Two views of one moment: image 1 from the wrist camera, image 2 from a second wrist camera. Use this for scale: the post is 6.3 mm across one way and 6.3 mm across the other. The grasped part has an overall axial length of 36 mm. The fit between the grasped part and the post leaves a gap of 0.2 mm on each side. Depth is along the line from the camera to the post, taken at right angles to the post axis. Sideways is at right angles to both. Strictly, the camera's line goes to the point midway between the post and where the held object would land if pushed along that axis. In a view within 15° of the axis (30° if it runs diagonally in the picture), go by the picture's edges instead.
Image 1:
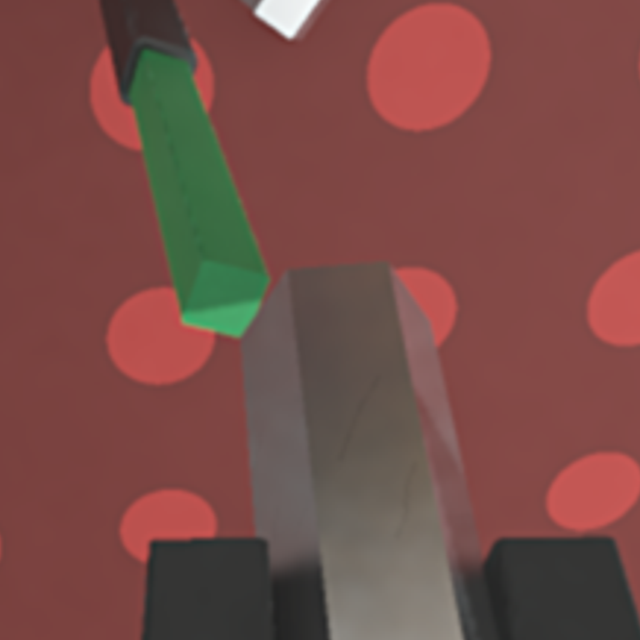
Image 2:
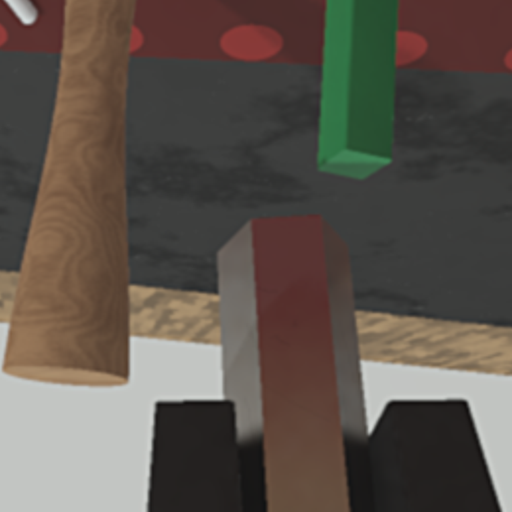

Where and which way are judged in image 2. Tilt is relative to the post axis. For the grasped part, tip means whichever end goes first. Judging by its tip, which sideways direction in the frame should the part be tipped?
Right
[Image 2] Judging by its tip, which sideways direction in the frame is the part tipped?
Left
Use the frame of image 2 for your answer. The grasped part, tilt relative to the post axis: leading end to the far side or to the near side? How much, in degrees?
14° to the far side
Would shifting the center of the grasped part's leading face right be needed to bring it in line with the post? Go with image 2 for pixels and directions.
Yes
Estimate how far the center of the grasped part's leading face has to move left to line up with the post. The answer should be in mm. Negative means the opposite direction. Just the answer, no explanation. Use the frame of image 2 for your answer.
-7.8
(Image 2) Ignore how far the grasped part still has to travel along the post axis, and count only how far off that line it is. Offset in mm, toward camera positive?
-0.8 mm
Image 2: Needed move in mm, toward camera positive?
0.8 mm
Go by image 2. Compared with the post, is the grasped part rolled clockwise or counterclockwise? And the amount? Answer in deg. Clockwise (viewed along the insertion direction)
7° clockwise
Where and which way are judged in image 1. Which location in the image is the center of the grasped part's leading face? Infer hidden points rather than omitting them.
(334, 326)
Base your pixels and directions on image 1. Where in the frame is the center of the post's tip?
(225, 299)
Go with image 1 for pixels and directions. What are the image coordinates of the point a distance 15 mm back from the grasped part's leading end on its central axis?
(355, 466)
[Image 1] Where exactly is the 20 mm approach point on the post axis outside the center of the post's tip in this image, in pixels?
(262, 422)
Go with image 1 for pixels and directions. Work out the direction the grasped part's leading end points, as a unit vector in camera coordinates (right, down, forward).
[0.01, -0.79, 0.61]
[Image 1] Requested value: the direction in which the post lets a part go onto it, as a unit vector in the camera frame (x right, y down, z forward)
[-0.07, -0.61, 0.79]
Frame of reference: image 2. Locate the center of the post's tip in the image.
(353, 165)
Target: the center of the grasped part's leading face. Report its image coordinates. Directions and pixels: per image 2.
(281, 246)
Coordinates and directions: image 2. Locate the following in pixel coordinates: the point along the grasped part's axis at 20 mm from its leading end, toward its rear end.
(293, 404)
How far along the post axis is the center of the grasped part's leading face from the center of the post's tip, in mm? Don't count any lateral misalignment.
9.8 mm
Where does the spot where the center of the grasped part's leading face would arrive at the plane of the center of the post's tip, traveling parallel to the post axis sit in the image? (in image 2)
(286, 168)
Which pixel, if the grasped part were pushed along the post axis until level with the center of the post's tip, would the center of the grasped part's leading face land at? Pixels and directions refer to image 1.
(310, 272)
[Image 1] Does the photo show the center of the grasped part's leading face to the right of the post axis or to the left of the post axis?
Right
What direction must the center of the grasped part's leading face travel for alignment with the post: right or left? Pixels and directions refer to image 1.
Left
